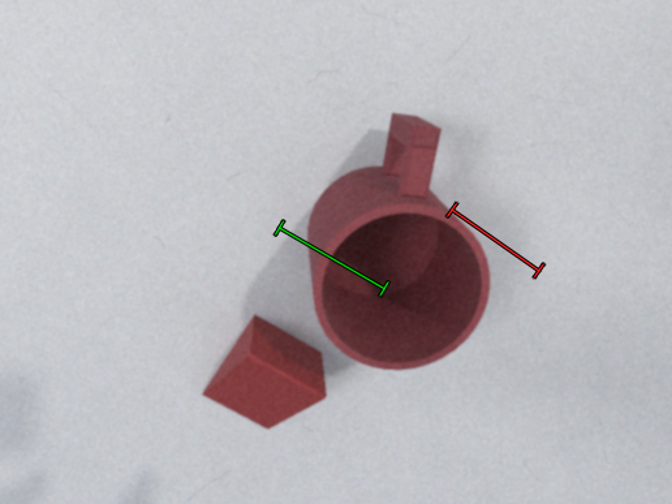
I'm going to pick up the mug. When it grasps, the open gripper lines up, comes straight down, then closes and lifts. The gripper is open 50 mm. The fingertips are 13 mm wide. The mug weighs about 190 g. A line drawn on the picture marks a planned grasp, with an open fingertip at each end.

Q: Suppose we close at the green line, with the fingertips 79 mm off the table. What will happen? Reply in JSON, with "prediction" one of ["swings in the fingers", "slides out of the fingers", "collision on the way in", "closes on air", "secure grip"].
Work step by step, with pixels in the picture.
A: Open fingertips: (279, 228) and (384, 288)
Way in: clear.
The fingers overlap it by 5 mm from their tips.
Width at the pads: 4 mm
Once gripped, the pads press on it head-on.
Weight: about 190 g
Center of mass: (387, 242), 32 mm horizontally from the middle of where it's gripped
The pads can hold that.
Answer: {"prediction": "secure grip"}
